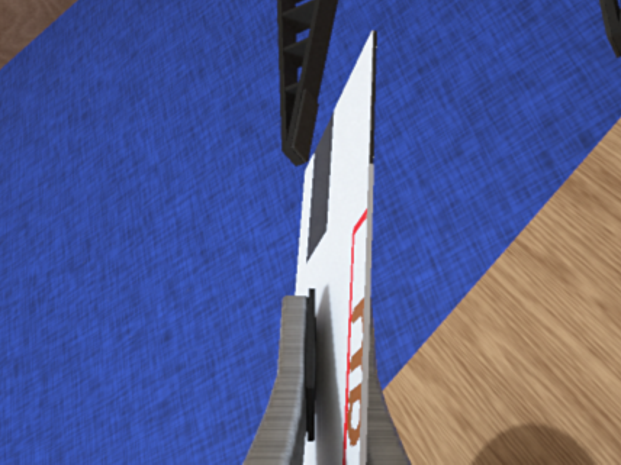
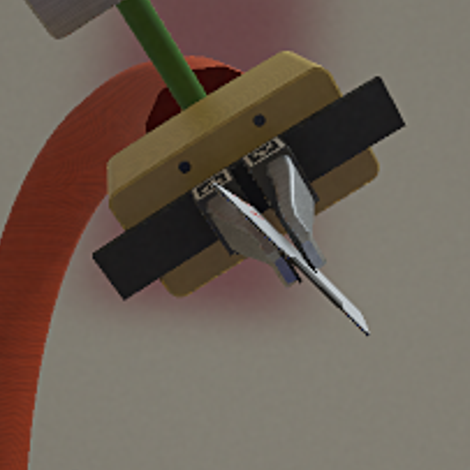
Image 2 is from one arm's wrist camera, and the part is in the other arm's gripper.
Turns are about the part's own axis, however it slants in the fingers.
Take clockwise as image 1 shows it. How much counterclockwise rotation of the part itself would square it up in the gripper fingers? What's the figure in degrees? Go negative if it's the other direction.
14
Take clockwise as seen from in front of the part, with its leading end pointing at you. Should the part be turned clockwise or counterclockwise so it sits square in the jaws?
clockwise
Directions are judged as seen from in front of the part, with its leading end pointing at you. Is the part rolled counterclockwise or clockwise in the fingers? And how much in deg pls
counterclockwise, 14°
